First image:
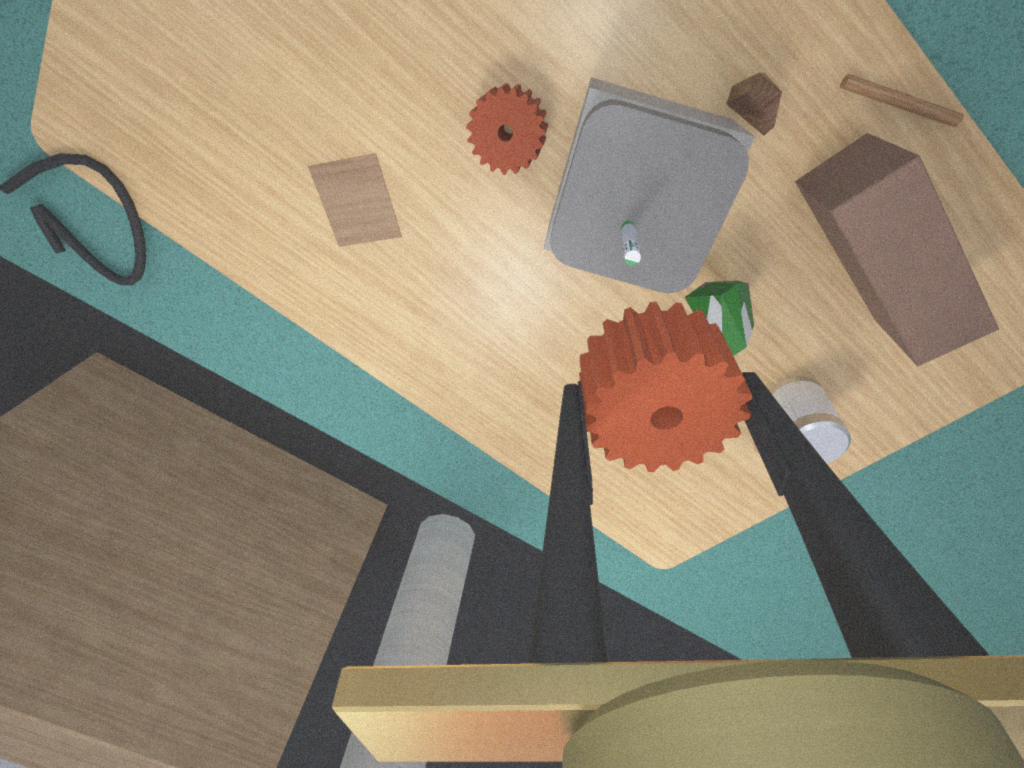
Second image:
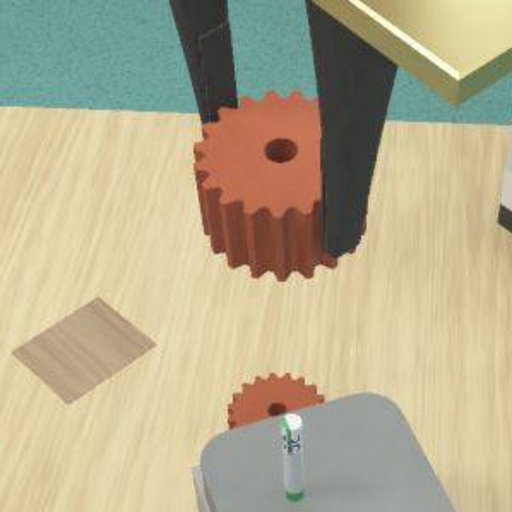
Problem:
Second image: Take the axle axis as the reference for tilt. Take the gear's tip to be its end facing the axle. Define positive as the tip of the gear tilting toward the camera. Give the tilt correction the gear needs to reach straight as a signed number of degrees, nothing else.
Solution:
7
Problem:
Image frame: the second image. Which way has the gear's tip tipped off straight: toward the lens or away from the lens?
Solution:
Away from the lens, by 7°.
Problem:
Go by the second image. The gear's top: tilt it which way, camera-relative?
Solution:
Away from the camera.
